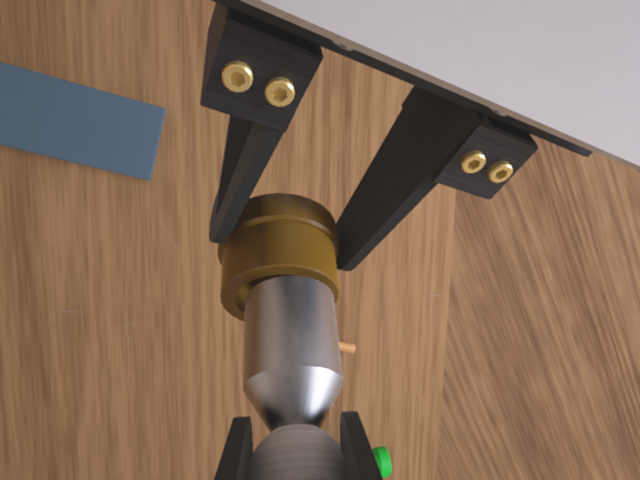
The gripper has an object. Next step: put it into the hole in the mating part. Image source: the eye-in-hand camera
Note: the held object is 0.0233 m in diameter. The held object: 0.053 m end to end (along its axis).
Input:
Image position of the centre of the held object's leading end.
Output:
(289, 299)

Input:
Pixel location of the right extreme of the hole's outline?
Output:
(325, 297)

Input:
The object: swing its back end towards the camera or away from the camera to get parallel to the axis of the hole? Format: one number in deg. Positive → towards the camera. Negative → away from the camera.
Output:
-1

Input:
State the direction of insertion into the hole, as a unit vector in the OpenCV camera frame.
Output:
[-0.08, -0.79, 0.61]

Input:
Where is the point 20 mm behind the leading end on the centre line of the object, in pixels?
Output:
(292, 372)

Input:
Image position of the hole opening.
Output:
(280, 299)

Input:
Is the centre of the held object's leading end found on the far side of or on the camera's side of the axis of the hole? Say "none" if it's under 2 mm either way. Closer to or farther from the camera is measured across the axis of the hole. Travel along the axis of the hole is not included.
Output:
camera's side

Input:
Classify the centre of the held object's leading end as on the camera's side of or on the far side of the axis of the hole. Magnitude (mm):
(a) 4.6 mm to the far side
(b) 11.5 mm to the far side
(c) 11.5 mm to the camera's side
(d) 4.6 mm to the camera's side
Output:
d

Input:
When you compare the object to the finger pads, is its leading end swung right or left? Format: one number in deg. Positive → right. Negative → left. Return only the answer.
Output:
-1

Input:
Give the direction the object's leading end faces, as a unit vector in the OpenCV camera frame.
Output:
[-0.08, -0.78, 0.63]

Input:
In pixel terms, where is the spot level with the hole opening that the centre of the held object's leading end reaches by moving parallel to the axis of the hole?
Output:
(289, 290)

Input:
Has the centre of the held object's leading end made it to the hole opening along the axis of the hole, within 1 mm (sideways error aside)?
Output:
no
